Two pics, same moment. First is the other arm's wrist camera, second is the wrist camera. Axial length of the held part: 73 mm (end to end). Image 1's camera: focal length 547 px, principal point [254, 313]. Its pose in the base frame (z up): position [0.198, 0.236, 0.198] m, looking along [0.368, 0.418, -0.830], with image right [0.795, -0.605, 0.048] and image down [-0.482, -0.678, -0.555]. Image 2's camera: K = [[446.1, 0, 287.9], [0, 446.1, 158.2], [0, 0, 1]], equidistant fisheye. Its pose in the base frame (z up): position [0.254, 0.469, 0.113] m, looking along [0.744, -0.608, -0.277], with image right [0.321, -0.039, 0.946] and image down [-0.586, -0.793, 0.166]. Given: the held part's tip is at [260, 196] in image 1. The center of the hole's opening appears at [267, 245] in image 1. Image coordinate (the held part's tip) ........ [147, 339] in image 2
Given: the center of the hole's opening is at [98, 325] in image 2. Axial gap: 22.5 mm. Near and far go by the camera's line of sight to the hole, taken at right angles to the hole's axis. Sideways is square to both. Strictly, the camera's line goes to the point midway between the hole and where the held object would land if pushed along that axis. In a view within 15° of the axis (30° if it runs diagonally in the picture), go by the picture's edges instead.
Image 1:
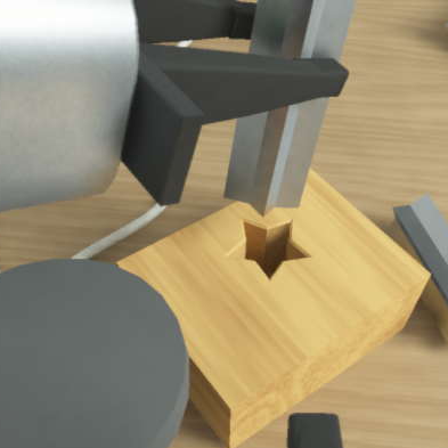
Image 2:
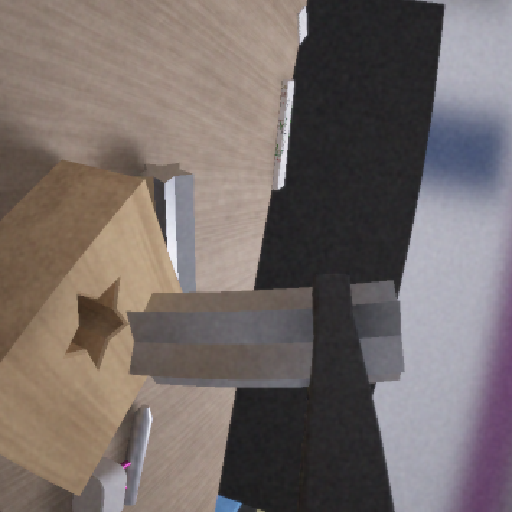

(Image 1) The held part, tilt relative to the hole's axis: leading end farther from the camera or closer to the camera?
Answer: Closer
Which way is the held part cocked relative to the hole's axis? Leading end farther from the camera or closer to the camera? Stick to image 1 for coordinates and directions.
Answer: Closer
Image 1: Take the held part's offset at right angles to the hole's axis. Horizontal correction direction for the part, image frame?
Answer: right
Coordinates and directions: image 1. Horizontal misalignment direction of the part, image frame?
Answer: left
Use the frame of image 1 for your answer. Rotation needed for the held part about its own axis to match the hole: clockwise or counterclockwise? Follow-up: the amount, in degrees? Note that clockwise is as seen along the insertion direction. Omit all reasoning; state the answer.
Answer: 0°
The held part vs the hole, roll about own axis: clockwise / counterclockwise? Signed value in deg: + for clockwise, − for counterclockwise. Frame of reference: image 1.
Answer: 0
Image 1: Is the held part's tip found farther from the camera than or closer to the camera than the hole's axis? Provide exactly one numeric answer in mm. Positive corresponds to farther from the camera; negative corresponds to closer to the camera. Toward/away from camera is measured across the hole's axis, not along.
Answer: 4.6
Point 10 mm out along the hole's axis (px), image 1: [269, 228]
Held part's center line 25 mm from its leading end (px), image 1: [274, 134]
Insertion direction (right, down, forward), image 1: [-0.05, 0.56, 0.83]
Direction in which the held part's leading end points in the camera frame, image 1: [-0.19, 0.75, 0.64]
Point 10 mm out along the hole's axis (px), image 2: [121, 335]
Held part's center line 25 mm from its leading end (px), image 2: [225, 341]
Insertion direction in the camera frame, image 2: [-0.95, -0.17, 0.28]
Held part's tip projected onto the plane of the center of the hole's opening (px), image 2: [90, 315]
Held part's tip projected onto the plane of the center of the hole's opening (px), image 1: [257, 235]
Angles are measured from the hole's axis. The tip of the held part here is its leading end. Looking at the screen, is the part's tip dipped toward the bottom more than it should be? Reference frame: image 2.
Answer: Yes
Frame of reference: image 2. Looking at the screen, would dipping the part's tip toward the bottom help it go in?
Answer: No
